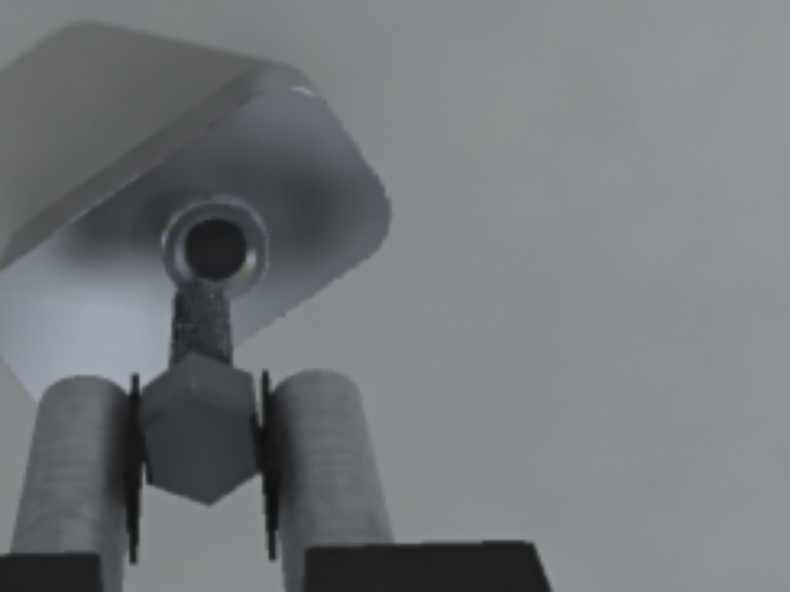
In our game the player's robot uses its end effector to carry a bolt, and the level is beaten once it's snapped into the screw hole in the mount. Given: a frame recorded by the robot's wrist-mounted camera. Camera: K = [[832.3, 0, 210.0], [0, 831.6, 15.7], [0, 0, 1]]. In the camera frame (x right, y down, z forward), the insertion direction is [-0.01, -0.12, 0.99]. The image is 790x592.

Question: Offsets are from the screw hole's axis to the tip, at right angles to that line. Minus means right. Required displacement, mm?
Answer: -2.6 mm
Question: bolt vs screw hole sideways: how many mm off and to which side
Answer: 2.6 mm, left
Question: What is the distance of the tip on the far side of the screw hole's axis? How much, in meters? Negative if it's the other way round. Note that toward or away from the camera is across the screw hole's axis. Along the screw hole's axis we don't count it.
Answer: 0.0089
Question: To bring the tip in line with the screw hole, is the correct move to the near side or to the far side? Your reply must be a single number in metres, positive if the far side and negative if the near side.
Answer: -0.0089
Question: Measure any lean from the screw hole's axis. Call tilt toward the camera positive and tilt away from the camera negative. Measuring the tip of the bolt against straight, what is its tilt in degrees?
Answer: +3°
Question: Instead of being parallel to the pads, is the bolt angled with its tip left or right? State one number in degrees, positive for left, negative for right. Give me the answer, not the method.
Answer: -1
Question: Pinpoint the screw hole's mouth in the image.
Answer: (215, 253)
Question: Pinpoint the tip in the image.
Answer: (201, 303)
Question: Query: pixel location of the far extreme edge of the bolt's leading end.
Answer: (202, 328)
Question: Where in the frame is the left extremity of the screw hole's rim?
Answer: (182, 254)
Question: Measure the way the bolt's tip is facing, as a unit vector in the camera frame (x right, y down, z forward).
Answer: [-0.01, -0.17, 0.99]
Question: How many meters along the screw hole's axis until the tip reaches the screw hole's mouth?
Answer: 0.0004 m
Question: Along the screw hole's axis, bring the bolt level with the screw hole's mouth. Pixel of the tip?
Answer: (201, 302)
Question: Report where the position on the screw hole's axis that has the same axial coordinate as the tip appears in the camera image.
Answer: (215, 253)
